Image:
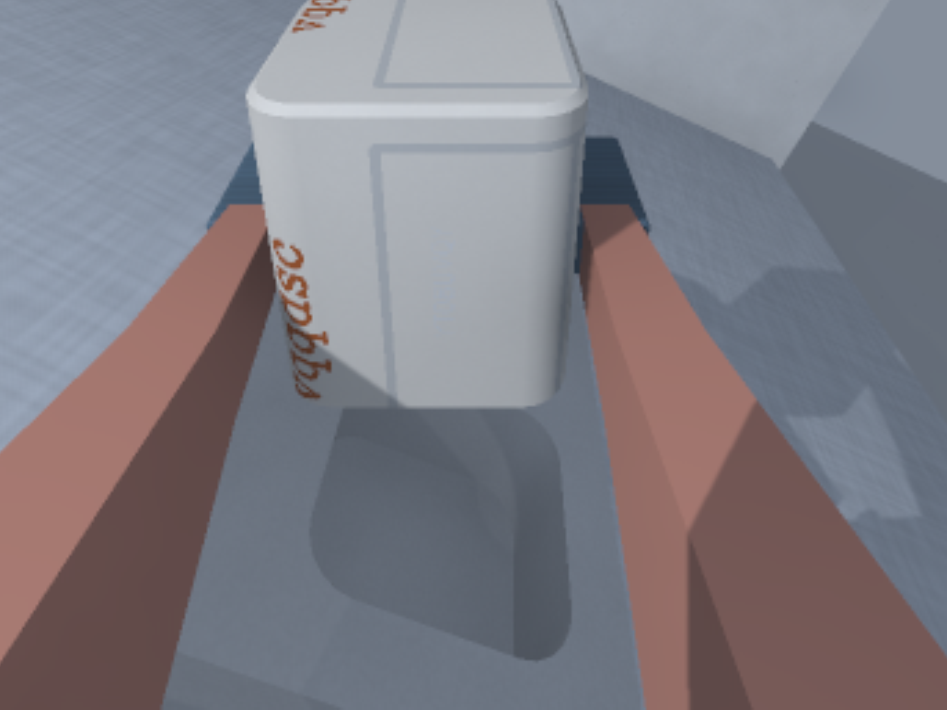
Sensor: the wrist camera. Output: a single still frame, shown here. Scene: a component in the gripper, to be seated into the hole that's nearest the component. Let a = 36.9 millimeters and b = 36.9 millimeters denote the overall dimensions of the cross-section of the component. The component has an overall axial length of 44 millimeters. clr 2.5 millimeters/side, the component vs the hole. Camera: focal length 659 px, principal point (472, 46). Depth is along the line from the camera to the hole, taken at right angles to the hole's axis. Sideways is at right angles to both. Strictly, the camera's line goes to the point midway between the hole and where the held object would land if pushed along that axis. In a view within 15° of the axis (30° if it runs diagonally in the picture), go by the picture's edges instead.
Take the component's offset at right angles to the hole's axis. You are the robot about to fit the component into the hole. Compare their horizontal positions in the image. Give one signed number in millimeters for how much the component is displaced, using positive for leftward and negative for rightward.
+15.7 mm
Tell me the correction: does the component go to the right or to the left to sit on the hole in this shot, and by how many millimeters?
To the right, 15.7 millimeters
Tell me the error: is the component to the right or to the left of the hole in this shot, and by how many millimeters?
To the left, 15.7 millimeters
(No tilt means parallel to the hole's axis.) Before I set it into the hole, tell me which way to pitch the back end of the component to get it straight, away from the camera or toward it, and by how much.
Away from the camera by 13.8°
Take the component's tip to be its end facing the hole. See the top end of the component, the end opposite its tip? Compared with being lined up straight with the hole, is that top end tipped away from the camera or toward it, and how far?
Toward the camera, 13.8 degrees.
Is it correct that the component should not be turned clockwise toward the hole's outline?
No
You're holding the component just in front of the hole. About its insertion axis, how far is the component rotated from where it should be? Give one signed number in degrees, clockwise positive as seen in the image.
-4.7°
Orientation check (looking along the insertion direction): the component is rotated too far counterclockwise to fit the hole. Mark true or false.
True
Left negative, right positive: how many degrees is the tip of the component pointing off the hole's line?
19.4°
